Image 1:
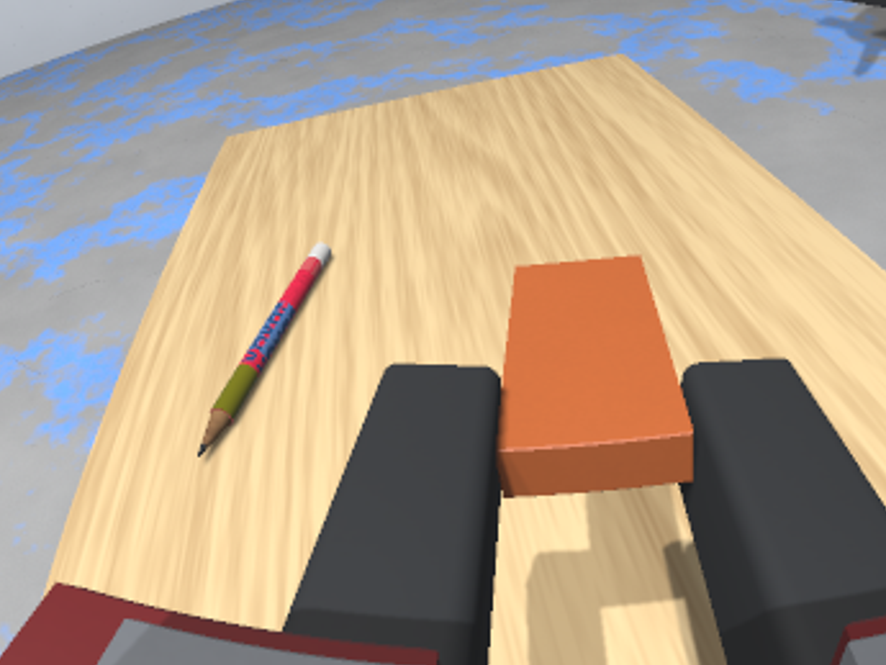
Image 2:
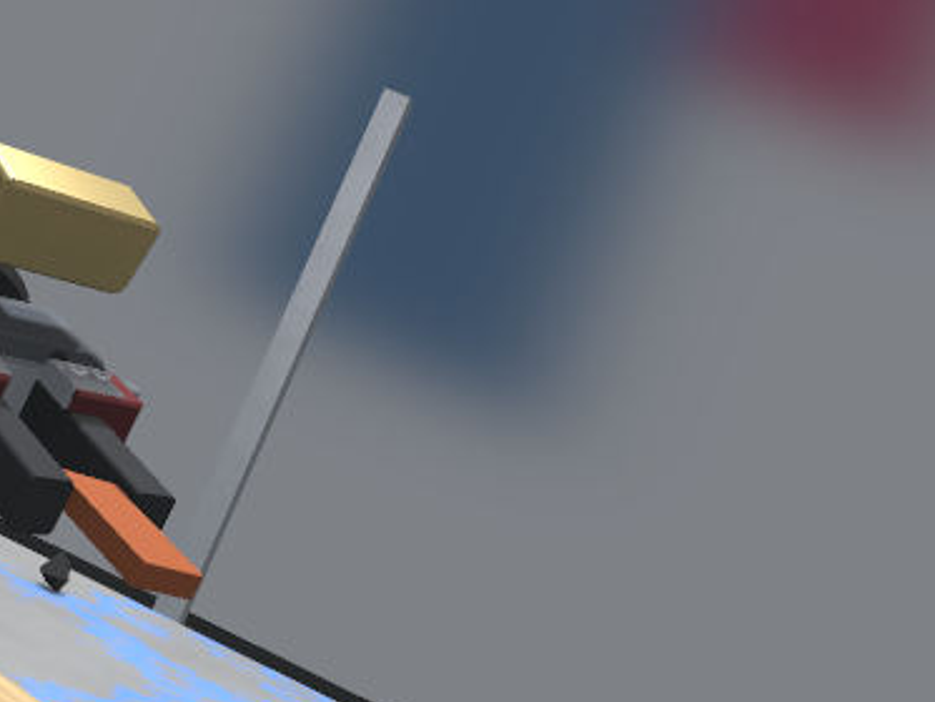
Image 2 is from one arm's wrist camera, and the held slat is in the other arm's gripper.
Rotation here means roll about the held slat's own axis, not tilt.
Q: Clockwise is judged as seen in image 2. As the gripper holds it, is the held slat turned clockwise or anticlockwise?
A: Clockwise
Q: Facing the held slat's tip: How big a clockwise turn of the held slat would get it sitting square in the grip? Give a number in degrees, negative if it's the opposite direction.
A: -6
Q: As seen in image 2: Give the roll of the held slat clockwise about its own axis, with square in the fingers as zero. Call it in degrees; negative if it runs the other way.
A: 6
